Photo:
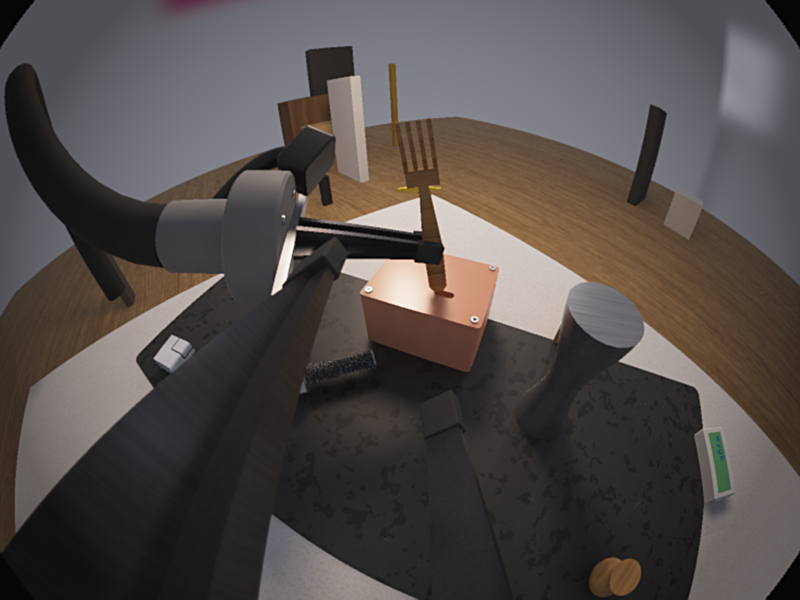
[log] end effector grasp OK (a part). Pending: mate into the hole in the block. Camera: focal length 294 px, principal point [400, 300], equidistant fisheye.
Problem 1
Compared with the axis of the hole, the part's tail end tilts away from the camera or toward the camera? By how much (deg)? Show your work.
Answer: Bottom at [438, 290]
50 mm back along its center line: [430, 230]
If it were straight, that would be at [441, 228]
The difference has a component of 2.0 px toward the camera
At about 0.79 px/mm, that's 2.0 / 0.79 = 2.5 mm
Its tail end leans asin(2.5 / 50) = 3° that way, so its bottom points away from the camera
Final answer: toward, 3°
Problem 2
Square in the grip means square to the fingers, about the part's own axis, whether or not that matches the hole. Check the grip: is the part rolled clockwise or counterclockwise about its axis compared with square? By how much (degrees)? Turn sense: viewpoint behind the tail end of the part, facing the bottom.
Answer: clockwise, 12°
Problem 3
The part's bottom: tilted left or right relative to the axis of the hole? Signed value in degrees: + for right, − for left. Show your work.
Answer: Bottom at [438, 290]
50 mm back along its center line: [430, 230]
If it were straight, that would be at [441, 228]
The difference has a component of 11.1 px left
At about 1.63 px/mm, that's 11.1 / 1.63 = 6.8 mm
Its tail end leans asin(6.8 / 50) = 8° that way, so its bottom points right
Final answer: 8
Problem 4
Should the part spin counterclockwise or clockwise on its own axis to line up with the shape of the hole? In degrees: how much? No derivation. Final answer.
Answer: clockwise, 22°
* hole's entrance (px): [444, 293]
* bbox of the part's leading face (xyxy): [433, 288, 443, 291]
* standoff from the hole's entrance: 2.0 mm
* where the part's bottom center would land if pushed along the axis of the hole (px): [438, 292]
